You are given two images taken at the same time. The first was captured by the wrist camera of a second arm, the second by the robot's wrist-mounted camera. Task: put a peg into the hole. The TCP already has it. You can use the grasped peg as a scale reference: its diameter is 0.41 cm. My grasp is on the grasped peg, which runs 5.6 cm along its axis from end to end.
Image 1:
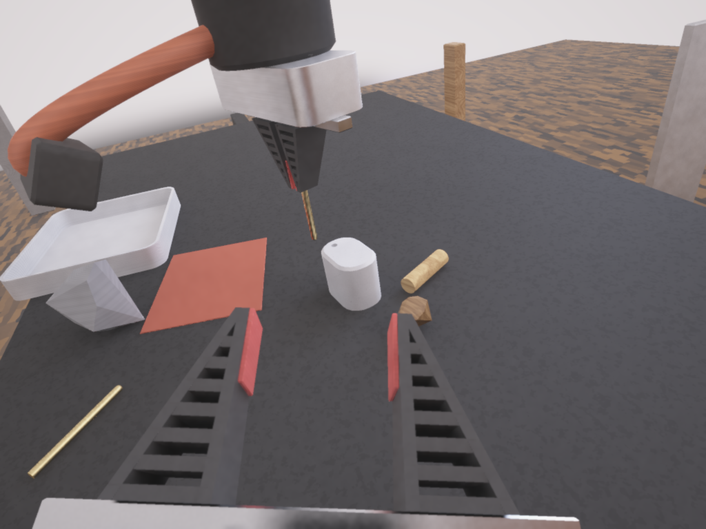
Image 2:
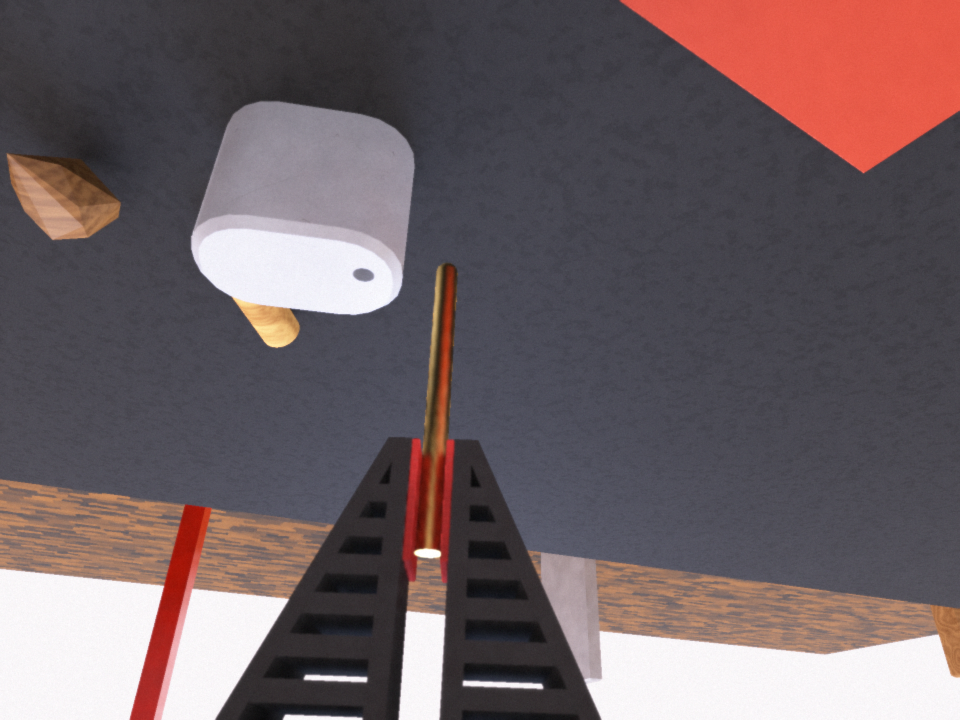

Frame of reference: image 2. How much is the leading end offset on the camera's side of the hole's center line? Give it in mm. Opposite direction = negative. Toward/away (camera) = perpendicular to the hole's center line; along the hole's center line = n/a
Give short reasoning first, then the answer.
Image 2: leading end at (447, 265), hole at (363, 275)
Image 1: leading end at (314, 239), hole at (334, 245)
Let g be the gap along the axis, d the offset away from image 2's camera, and s the offset to the right in image 2
s ≈ 16.1 mm
In image 2 it looks -4.5 mm out along the axis: 0.8 g + 0.6 d - 0.04 s = -4.5
In image 1 it looks -12.5 mm across the axis (right is positive): 0.91 d - 0.4 s = -12.5
Solving: g = 0.2 mm, d = -6.7 mm
=> 6.7
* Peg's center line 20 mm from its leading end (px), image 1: (309, 214)
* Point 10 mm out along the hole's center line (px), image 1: (331, 232)
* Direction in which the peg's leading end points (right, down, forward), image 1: [0.14, 0.83, 0.54]
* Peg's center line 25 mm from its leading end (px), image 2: (440, 377)
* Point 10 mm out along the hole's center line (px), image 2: (357, 316)
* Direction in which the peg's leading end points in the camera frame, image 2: [0.03, -0.85, 0.52]
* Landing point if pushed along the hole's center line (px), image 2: (447, 264)
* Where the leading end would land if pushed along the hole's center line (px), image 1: (314, 239)

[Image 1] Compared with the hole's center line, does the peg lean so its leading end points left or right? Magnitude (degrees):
0 deg

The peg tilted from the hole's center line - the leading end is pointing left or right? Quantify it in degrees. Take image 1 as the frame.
0 deg
